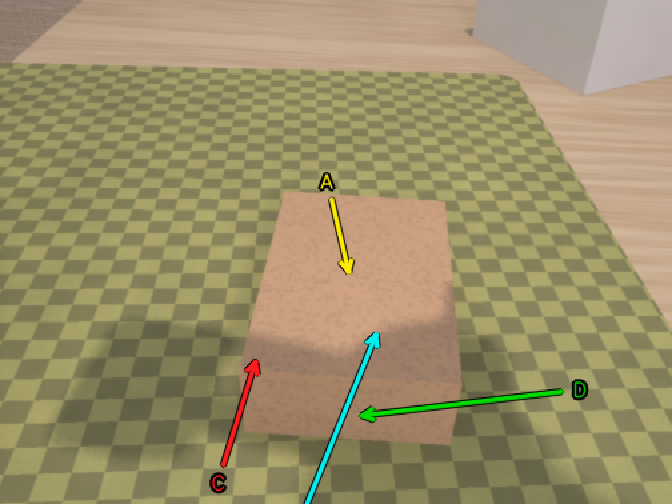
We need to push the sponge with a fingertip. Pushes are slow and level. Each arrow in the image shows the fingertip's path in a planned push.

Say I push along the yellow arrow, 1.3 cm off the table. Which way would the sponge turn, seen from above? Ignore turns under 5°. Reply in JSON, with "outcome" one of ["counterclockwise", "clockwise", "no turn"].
{"outcome": "no turn"}
